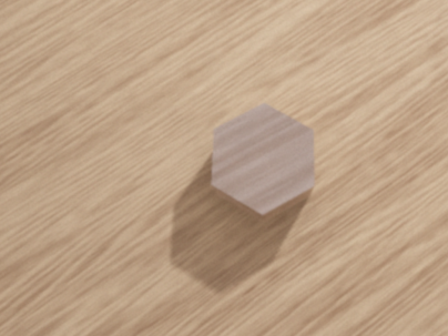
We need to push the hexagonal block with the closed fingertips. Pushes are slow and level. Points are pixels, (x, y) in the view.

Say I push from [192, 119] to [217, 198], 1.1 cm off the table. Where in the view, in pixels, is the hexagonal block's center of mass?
[263, 163]

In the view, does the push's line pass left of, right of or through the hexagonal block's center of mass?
Left of it

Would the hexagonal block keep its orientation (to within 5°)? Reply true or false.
false
